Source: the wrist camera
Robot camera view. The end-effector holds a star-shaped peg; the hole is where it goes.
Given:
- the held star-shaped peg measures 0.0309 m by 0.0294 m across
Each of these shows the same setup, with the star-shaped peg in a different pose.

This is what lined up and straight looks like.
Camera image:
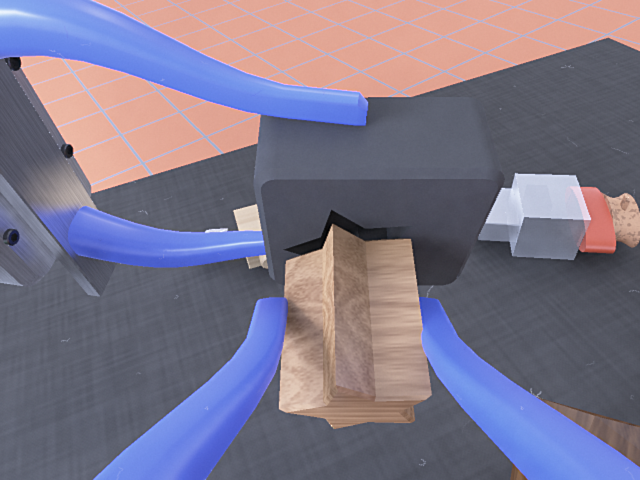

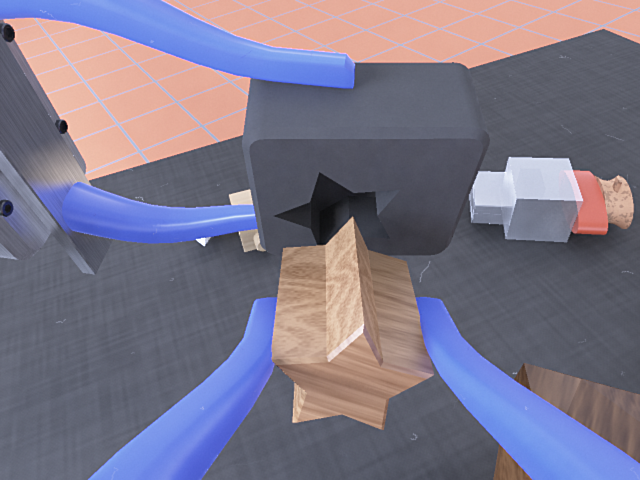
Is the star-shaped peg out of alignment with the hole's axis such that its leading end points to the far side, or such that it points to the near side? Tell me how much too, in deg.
21° to the far side

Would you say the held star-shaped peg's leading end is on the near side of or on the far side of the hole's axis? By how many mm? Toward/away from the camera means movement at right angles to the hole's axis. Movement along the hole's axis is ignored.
8 mm to the far side

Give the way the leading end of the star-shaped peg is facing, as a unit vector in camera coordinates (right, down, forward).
[0.01, -0.56, 0.83]

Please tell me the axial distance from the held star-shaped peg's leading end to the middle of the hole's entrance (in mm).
11

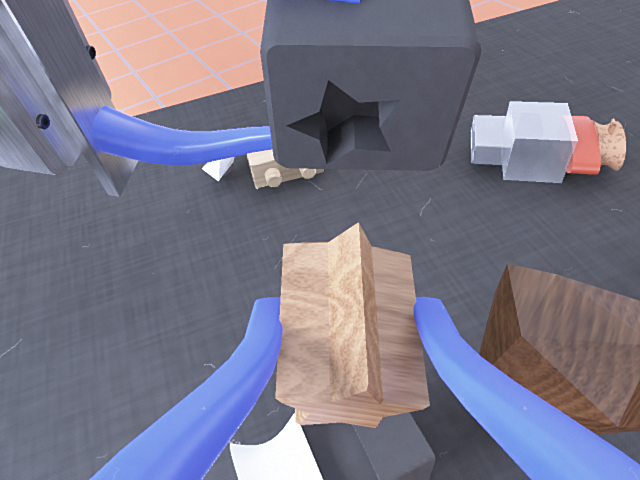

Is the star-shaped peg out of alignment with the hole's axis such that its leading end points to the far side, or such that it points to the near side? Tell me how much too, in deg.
3° to the far side

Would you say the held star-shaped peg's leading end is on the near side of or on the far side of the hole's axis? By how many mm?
5 mm to the far side

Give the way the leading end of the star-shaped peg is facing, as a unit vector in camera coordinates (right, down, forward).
[0.00, -0.82, 0.57]

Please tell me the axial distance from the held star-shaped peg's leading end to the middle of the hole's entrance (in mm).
39

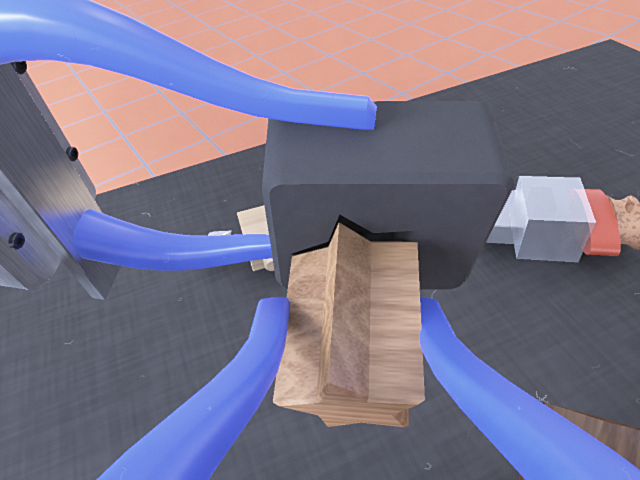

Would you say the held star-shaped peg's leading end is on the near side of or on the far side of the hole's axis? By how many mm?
0 mm

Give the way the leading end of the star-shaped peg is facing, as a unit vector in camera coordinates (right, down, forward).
[0.08, -0.82, 0.57]

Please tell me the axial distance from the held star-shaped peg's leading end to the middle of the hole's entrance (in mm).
2

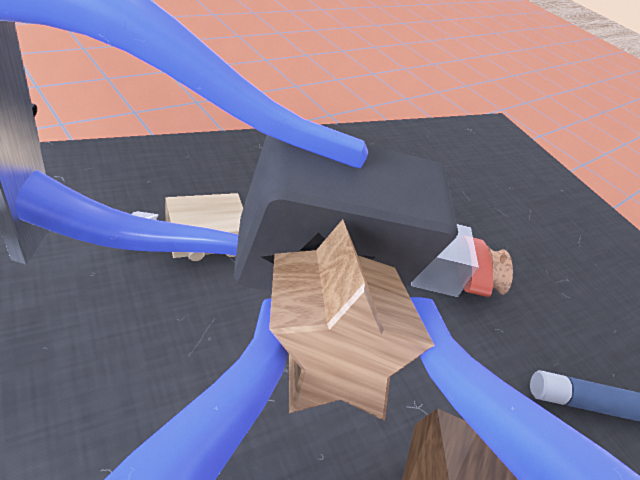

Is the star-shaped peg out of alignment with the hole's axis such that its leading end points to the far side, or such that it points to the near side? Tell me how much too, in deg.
35° to the far side

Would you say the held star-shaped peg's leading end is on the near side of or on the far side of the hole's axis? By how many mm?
10 mm to the near side

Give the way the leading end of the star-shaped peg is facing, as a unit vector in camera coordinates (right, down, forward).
[-0.06, -0.35, 0.94]

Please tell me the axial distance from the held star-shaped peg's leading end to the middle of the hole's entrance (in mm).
10

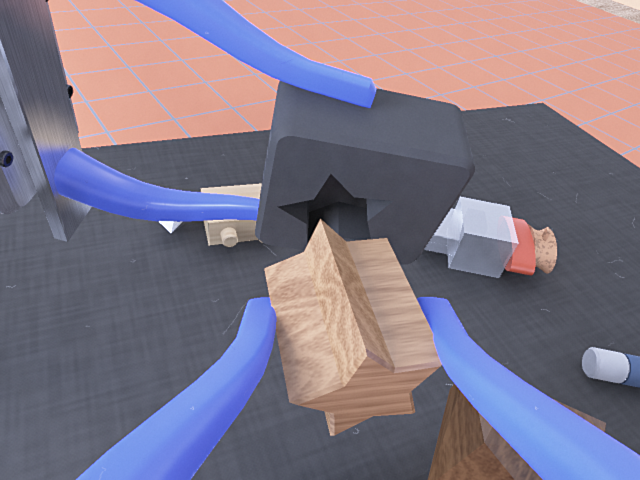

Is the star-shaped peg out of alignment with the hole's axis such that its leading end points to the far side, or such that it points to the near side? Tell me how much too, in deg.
10° to the far side

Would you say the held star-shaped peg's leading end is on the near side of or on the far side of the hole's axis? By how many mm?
5 mm to the near side

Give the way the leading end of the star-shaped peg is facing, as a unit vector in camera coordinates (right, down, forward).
[-0.22, -0.66, 0.72]

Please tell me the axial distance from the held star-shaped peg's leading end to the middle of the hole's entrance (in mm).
21

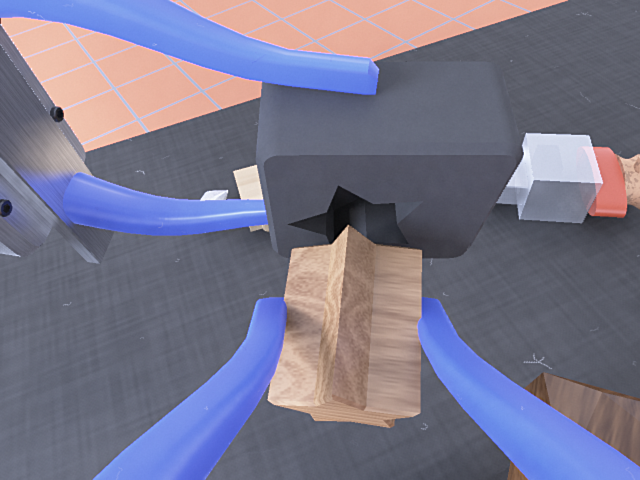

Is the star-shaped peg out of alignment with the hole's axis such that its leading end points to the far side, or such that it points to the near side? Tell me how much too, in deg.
1° to the far side

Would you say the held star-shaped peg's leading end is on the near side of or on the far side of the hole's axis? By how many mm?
6 mm to the far side

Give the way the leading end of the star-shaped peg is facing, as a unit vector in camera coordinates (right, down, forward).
[0.11, -0.87, 0.49]

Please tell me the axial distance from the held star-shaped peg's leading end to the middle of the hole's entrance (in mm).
6

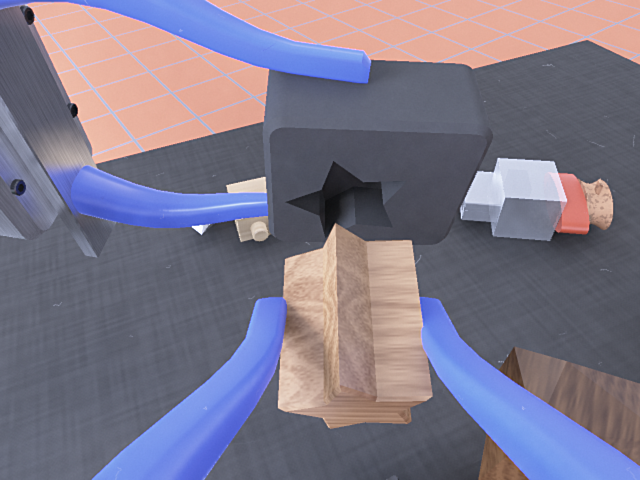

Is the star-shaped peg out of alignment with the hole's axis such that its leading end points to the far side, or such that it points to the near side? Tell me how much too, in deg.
0°

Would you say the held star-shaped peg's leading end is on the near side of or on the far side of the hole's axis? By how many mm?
0 mm

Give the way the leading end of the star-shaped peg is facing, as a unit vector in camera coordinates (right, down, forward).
[0.00, -0.82, 0.57]

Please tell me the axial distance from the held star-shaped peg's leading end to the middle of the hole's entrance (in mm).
17
